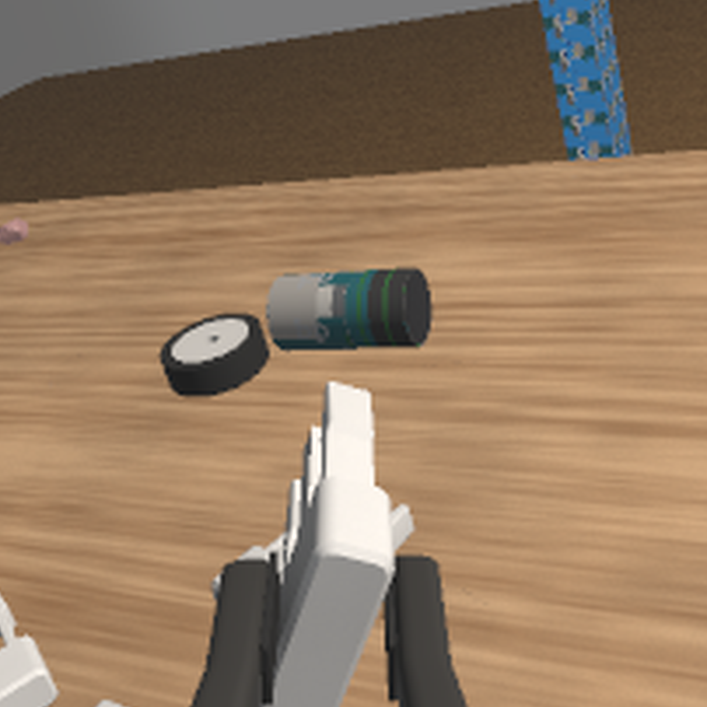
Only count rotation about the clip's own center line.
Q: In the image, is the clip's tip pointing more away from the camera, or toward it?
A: Away
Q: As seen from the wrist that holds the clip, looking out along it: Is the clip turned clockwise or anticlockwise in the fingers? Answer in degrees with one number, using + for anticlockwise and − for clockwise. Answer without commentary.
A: -19.1
